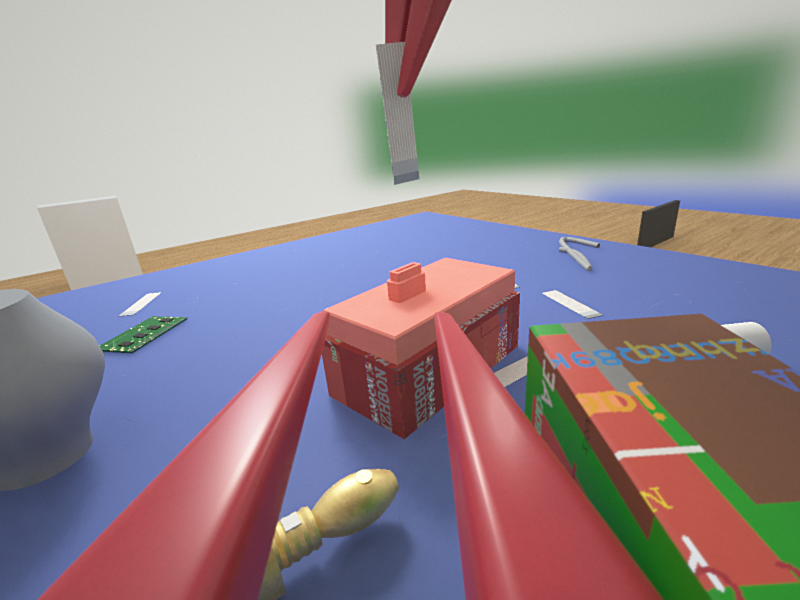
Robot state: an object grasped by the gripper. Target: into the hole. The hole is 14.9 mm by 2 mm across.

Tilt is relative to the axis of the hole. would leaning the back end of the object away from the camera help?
yes

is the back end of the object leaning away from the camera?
no

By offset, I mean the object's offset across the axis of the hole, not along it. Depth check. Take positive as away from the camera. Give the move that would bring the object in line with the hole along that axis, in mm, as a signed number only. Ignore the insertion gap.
+7.8

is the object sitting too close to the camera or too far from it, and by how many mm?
too close to the camera, 7.8 mm

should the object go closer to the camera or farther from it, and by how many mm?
farther from the camera, 7.8 mm

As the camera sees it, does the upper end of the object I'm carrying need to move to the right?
Yes

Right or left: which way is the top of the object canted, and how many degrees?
Left, 3 degrees

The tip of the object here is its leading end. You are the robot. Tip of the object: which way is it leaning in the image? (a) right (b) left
a

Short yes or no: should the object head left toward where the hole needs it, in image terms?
Yes
